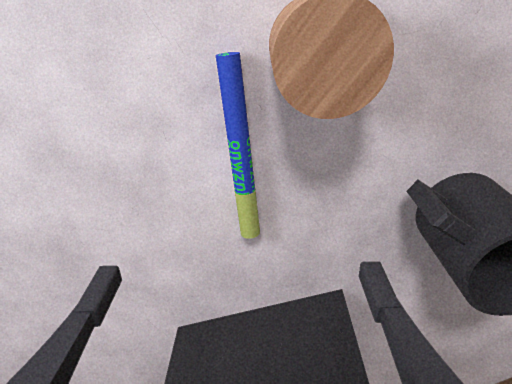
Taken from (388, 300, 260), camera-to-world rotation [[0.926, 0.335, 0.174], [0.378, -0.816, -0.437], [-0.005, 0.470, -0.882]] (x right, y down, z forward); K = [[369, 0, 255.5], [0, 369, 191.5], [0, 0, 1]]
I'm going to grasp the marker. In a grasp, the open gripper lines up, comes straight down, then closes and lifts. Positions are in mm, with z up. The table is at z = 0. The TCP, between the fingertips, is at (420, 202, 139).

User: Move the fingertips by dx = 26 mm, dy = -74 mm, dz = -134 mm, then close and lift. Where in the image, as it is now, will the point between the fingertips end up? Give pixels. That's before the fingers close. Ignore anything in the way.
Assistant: (243, 238)

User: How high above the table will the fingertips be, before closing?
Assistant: 5 mm

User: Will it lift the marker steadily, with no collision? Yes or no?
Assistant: No

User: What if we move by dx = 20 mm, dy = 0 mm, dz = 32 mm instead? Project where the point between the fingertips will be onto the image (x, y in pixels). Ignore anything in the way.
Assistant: (289, 349)

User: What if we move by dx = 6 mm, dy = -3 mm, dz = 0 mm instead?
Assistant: (251, 280)

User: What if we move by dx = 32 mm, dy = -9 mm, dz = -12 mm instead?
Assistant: (295, 289)

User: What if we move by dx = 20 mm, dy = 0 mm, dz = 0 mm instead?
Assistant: (282, 284)
